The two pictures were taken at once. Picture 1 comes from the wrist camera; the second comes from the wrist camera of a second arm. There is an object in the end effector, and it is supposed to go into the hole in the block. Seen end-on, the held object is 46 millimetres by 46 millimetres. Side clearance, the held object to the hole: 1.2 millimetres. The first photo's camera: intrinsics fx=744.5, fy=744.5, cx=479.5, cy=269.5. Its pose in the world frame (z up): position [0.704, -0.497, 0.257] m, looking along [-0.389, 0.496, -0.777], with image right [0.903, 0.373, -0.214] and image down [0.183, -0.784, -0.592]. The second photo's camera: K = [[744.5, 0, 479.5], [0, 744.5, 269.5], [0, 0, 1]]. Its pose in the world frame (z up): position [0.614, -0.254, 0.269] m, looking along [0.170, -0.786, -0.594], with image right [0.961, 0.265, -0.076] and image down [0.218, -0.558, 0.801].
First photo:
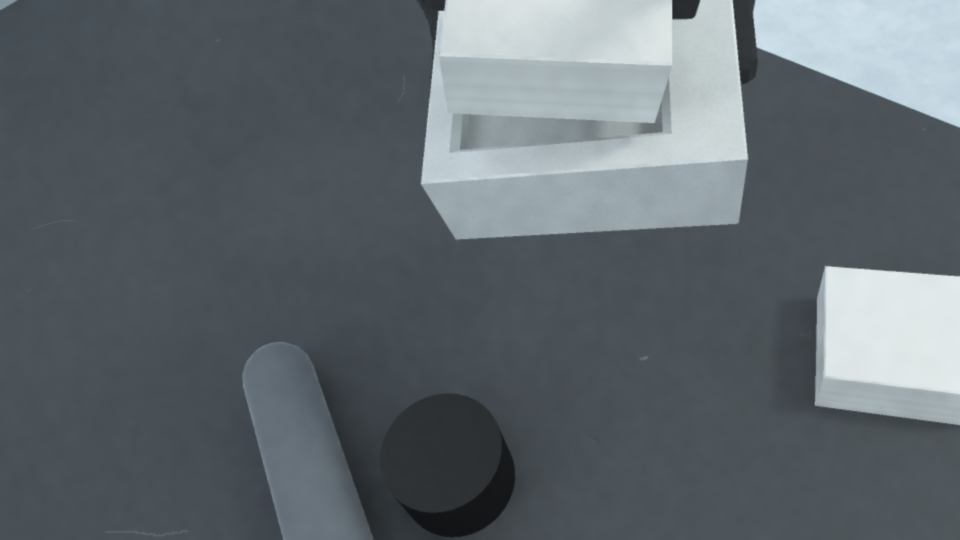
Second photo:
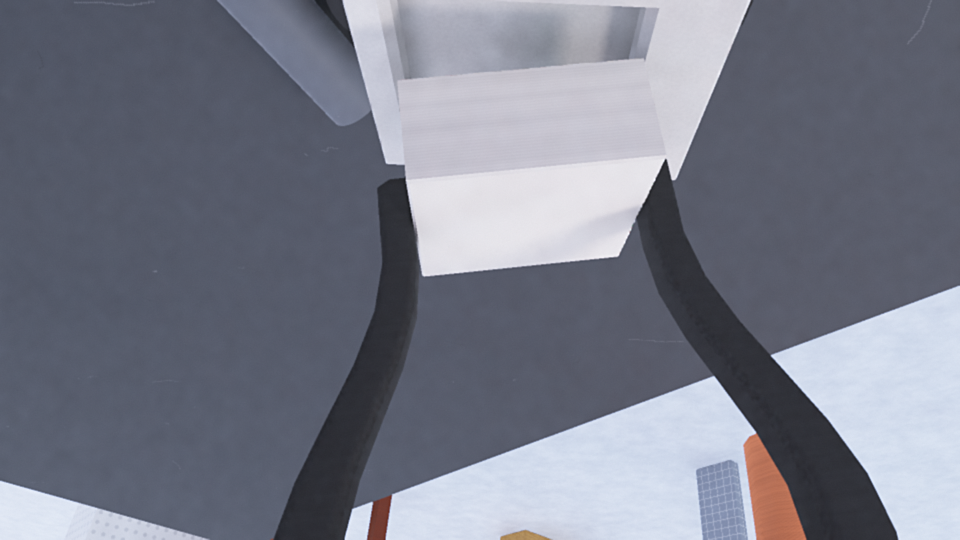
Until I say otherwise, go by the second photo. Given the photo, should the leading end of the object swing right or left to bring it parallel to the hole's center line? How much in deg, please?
11° right
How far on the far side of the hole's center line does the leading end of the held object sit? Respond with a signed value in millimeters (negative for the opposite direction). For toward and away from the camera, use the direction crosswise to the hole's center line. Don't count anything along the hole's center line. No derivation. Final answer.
2.3
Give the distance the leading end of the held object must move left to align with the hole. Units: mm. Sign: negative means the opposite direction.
0.9
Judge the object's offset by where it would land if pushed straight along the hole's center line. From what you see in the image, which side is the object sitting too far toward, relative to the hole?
The right
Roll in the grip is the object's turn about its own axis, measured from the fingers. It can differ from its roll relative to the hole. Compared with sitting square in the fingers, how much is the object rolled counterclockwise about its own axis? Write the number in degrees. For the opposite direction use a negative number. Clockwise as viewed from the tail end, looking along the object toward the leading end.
0
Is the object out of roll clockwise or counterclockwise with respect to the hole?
clockwise
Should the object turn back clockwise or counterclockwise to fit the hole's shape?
counterclockwise
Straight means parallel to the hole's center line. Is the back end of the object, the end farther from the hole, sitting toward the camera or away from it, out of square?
Away from it
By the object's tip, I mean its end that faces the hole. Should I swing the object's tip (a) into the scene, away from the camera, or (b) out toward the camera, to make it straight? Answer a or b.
a
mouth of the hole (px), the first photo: (558, 54)
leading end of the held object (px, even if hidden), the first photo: (555, 34)
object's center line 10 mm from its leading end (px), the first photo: (557, 5)
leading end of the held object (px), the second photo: (514, 133)
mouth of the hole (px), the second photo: (513, 90)
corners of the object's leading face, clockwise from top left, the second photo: (400, 79), (640, 58), (601, 174), (416, 192)
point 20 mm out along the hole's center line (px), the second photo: (507, 169)
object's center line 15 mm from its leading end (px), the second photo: (524, 196)
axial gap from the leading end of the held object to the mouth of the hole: 9.6 mm
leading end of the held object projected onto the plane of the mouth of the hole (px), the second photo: (517, 96)
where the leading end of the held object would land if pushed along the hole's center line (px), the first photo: (561, 61)
